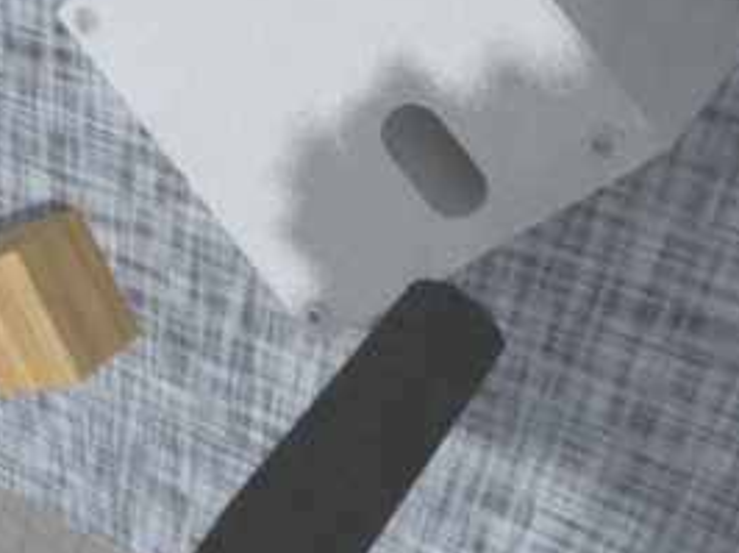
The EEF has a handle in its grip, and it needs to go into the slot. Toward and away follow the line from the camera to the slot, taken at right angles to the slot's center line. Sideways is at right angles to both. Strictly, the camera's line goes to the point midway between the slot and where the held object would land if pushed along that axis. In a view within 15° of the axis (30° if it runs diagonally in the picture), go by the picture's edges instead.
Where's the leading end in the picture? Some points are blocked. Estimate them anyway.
(464, 307)
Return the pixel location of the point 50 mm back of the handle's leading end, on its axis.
(317, 503)
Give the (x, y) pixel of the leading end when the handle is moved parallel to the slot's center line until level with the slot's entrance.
(493, 272)
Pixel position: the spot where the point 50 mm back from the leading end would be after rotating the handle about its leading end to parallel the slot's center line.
(295, 501)
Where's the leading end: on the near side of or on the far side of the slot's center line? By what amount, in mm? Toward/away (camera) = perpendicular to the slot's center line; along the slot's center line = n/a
far side, 8 mm
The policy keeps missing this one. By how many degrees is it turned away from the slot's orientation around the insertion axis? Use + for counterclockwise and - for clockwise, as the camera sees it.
15°
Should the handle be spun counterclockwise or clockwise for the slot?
Clockwise
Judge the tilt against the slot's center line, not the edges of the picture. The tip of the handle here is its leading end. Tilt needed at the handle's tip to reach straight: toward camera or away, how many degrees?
Toward, 3°
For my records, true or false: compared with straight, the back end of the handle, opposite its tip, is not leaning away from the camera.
True
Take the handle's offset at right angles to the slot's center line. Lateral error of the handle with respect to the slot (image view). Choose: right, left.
Right
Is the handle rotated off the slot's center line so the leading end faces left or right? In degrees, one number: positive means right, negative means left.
-2
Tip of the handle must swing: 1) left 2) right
2
